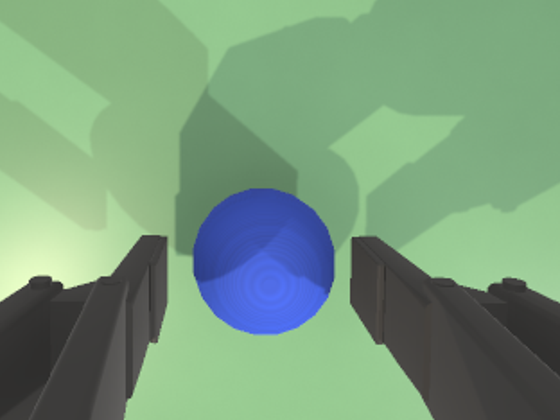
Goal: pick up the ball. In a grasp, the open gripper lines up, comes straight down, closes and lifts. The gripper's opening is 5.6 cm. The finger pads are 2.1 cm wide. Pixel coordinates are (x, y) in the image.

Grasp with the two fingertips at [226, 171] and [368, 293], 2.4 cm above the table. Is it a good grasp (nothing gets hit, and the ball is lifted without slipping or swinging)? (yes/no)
yes
